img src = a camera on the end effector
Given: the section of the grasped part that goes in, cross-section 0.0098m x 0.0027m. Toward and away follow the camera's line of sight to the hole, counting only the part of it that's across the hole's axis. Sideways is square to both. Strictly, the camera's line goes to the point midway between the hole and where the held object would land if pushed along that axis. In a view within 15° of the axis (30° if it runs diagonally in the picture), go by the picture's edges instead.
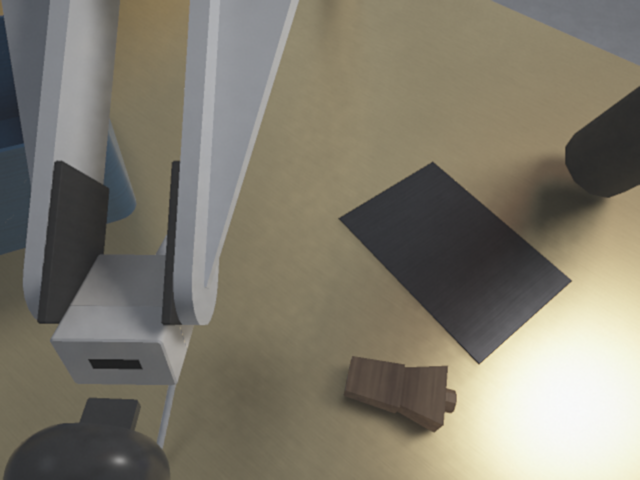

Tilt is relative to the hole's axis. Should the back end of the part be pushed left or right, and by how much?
Left, 4°
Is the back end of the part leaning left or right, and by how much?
Right, 4°
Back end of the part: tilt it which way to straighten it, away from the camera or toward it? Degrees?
Toward the camera, 8°
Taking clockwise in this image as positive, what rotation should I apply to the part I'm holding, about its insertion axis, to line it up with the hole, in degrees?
-4°
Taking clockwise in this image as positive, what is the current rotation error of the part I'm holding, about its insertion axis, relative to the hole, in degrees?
+4°
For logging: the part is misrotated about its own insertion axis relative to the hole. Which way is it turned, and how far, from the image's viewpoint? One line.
clockwise 4 degrees
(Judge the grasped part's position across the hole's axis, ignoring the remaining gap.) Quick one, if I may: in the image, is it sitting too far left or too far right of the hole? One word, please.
right
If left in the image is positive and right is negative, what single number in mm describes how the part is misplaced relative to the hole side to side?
-2.6 mm
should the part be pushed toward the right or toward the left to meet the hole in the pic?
toward the left
